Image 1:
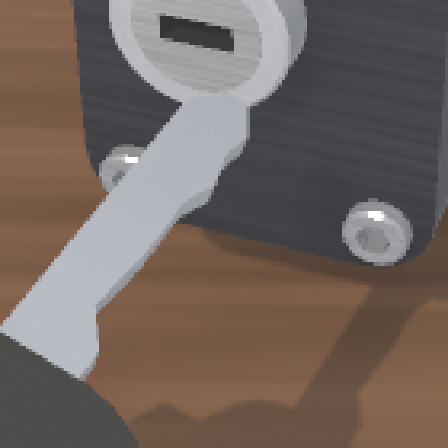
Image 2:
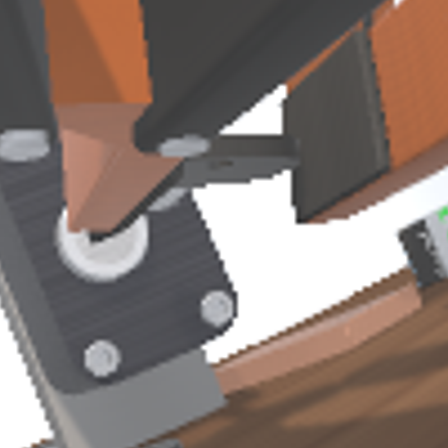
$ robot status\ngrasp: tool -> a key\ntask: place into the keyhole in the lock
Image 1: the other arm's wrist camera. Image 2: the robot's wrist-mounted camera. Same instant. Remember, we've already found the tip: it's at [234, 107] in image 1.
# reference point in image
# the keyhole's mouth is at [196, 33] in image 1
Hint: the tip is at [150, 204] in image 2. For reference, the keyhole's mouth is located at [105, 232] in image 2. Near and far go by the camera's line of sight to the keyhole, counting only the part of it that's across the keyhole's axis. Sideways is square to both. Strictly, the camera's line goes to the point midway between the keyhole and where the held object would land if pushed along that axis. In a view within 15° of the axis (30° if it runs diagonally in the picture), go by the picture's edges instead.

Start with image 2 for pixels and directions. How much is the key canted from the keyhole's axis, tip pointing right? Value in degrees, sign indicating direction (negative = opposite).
4.3

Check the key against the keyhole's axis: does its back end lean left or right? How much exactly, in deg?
Left, 4.3°

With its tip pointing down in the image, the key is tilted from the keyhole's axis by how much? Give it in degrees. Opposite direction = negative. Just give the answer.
-5.7

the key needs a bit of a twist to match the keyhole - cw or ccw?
ccw

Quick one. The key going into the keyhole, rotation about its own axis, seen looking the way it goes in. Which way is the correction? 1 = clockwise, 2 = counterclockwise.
2

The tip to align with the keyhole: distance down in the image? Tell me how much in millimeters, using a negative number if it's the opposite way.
3.0

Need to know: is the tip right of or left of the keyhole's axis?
Right

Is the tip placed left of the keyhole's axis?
No

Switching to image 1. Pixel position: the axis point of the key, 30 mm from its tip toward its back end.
[34, 364]

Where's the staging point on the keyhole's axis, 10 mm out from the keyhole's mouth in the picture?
[149, 96]

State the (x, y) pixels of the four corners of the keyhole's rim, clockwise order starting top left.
[159, 13], [232, 28], [233, 53], [160, 38]

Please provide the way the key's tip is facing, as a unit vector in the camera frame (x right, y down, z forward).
[0.39, -0.56, 0.74]

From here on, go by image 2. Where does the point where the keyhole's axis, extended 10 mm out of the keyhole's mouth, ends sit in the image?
[116, 220]

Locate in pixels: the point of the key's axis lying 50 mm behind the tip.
[218, 153]

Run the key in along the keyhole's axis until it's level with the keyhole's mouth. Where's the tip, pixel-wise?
[138, 216]

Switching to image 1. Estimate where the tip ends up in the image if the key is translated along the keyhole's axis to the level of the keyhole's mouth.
[274, 45]
